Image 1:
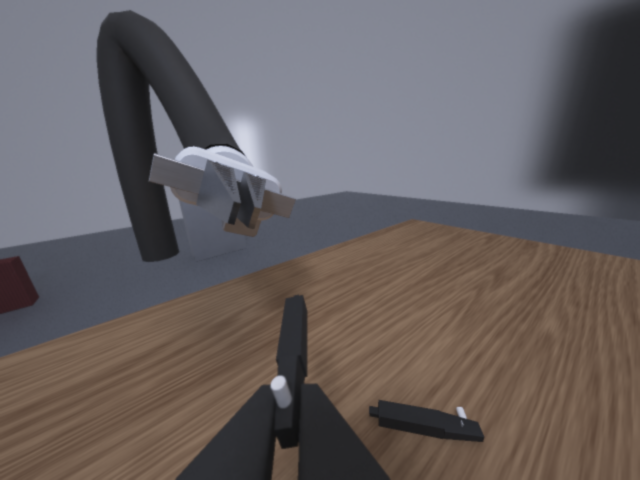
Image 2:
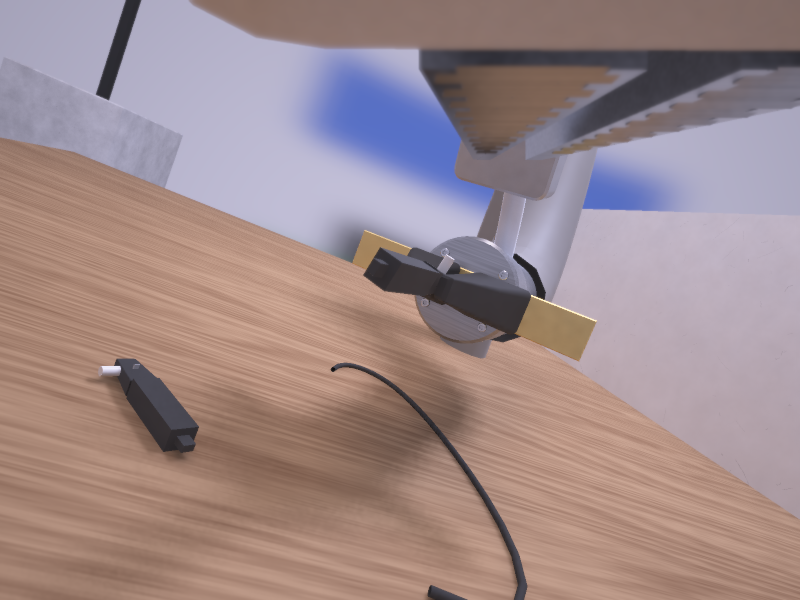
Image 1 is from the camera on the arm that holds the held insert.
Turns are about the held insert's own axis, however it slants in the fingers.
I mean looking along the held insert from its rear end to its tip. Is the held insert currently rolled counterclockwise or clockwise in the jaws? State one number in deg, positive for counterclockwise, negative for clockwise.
12

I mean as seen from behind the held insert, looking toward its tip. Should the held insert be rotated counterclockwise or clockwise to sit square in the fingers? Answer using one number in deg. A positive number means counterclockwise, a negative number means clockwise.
-12
